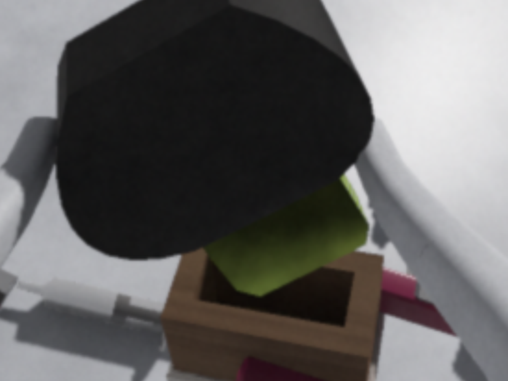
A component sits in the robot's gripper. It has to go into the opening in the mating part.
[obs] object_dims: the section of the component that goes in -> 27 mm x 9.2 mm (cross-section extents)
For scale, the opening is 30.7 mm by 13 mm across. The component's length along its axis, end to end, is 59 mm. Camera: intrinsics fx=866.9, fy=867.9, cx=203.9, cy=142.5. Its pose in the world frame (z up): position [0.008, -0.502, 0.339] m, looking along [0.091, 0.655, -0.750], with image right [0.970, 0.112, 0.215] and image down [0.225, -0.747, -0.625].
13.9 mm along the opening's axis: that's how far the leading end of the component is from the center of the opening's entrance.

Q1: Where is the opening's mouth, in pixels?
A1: (273, 285)

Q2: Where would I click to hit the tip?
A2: (308, 256)

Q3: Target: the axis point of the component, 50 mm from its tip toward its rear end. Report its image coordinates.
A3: (173, 67)

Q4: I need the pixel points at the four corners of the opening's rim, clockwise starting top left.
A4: (208, 247), (354, 271), (344, 327), (192, 299)

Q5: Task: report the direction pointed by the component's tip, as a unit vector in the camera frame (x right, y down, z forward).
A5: [0.48, 0.66, 0.58]

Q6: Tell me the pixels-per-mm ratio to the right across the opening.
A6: 5.0

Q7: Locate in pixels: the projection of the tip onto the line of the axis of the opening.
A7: (271, 246)

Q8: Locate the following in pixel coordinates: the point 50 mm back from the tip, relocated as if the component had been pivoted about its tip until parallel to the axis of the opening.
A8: (305, 60)

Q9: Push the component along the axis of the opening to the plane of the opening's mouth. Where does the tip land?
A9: (308, 296)

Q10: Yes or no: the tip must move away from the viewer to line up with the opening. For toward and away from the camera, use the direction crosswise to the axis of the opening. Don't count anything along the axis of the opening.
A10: Yes

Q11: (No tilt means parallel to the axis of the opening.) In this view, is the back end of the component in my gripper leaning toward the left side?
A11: Yes

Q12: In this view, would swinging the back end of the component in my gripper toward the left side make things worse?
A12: Yes

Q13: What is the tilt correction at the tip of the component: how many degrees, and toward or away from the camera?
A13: 6° away from the camera

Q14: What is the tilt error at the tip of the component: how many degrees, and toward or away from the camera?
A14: 6° toward the camera

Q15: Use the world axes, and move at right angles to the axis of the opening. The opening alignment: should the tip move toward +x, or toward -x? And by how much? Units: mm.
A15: -x, 6.7 mm

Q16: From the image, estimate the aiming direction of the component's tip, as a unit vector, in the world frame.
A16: [0.67, -0.06, -0.74]

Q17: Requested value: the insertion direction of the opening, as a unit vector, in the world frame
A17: [0.31, 0.00, -0.95]

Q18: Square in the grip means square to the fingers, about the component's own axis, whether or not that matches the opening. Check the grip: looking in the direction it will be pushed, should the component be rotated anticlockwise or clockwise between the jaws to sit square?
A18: It should be rotated clockwise between the jaws.

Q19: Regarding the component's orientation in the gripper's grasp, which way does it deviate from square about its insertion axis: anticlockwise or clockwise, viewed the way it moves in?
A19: Anticlockwise

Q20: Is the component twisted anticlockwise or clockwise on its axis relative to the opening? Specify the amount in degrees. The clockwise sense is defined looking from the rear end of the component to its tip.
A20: Anticlockwise, 26°

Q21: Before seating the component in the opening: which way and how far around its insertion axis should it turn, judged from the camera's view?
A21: clockwise 26°

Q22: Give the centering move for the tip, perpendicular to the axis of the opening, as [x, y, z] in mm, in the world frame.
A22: [-6.7, 2.0, -2.2]
